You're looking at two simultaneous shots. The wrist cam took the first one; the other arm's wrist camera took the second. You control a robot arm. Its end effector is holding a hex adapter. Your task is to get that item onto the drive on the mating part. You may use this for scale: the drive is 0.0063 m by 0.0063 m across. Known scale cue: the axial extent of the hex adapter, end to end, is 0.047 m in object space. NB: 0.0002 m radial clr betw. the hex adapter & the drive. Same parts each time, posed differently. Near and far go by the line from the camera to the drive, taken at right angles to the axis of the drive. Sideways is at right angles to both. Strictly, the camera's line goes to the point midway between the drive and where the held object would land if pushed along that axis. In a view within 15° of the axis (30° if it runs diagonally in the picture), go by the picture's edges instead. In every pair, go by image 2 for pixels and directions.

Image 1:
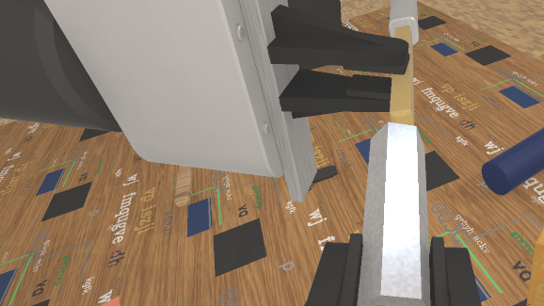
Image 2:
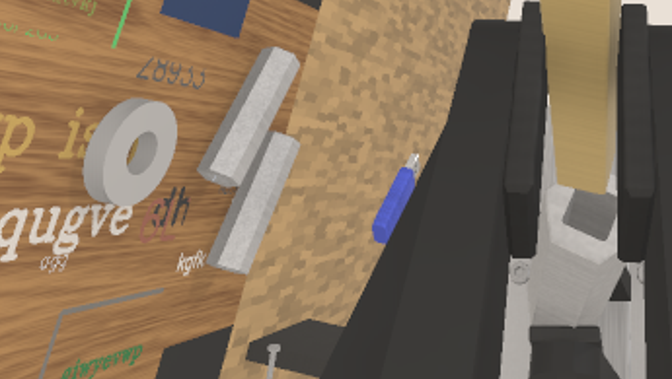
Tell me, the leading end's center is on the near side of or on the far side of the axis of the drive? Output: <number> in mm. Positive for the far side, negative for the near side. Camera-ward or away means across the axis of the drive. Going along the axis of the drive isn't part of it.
-1.0
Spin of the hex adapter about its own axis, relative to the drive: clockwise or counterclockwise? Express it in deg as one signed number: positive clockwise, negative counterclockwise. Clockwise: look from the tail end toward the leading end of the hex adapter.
-8.5
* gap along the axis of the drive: 11.0 mm

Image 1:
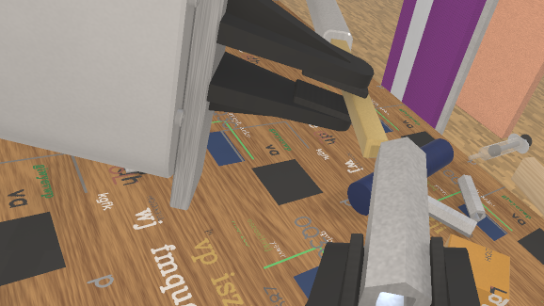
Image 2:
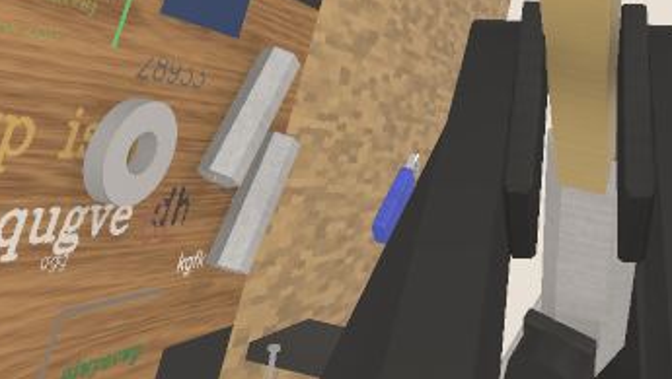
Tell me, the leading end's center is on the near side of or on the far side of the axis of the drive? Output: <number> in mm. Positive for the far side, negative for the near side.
5.8
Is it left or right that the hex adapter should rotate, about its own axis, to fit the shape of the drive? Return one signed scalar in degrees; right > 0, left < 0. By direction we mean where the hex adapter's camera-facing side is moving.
-1.2
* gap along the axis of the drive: 2.9 mm

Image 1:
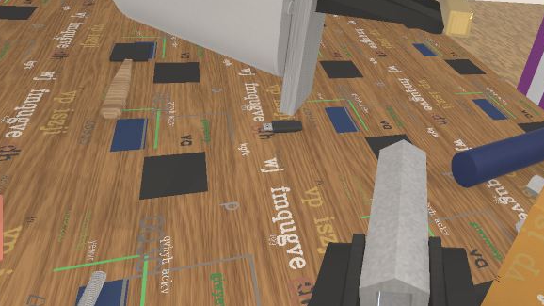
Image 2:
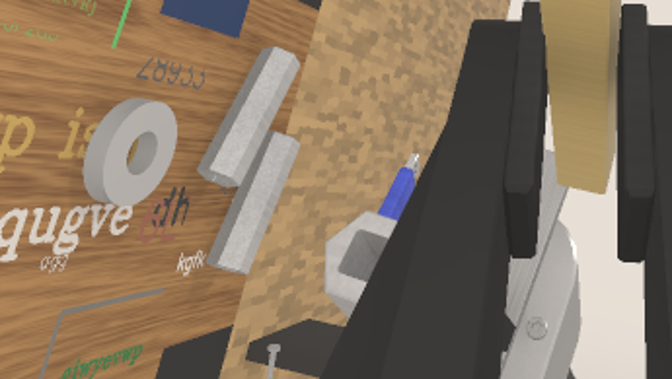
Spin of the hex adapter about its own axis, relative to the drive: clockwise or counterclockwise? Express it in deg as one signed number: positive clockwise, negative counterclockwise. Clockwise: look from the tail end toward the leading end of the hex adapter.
-4.1
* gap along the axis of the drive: 21.7 mm

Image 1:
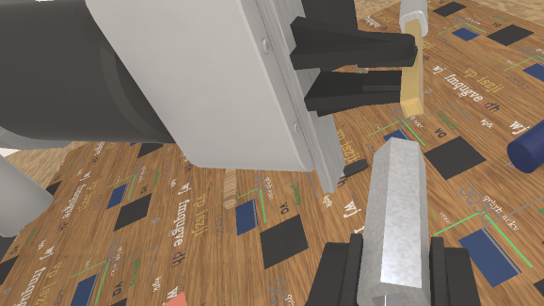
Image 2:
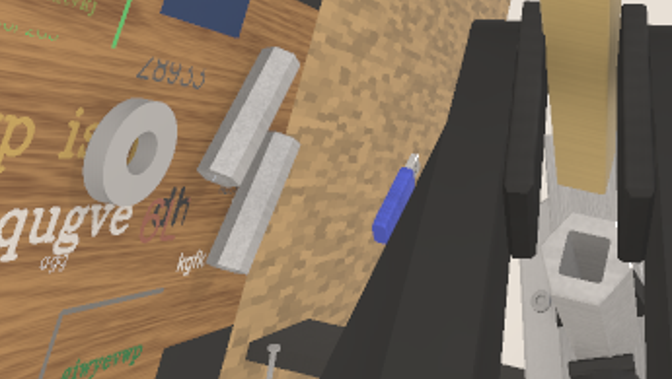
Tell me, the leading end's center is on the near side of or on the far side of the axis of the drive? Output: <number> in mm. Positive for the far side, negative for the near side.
-3.0
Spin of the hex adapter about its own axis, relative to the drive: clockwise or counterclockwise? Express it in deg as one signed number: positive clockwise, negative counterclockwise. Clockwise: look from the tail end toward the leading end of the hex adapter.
0.0
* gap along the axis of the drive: 23.8 mm
